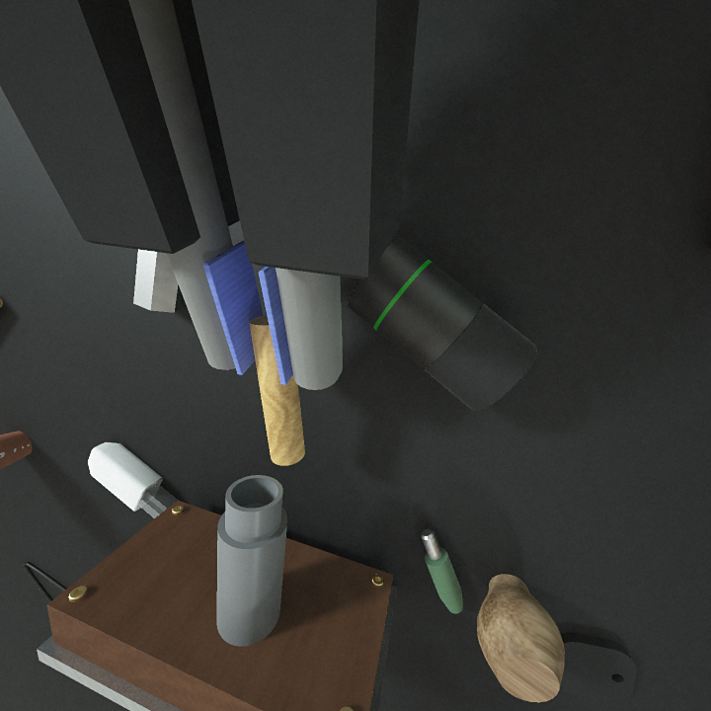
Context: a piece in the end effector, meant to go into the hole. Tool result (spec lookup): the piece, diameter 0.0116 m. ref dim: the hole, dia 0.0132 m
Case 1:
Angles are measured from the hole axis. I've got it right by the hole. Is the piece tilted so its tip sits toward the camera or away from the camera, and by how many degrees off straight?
Tip away from the camera, 5°
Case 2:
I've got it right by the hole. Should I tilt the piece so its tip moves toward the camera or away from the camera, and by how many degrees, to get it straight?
Tip toward the camera, 5°
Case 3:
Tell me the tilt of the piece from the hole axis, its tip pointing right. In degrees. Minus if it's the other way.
10
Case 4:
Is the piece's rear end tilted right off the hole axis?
no
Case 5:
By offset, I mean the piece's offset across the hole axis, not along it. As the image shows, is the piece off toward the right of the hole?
Yes
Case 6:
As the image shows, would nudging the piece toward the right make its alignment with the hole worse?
Yes
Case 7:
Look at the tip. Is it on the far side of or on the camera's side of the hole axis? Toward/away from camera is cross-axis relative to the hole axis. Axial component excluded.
far side
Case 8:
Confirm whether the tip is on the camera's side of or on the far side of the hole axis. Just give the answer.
far side
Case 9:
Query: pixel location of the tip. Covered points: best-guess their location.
[288, 454]
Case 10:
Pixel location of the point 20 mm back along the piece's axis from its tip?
[281, 403]
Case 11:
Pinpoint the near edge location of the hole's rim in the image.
[252, 508]
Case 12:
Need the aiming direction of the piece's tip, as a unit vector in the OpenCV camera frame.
[0.02, 0.92, 0.39]
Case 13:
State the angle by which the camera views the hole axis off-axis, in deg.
52
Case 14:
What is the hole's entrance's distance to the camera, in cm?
10.4 cm
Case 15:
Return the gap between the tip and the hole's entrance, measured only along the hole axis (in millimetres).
3.2
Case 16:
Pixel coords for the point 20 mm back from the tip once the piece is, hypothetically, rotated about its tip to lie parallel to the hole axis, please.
[292, 400]
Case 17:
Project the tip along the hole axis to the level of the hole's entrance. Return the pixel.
[287, 462]
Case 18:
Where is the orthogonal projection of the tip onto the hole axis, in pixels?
[255, 482]
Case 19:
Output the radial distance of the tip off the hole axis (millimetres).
17.7
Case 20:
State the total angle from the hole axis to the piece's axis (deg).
11
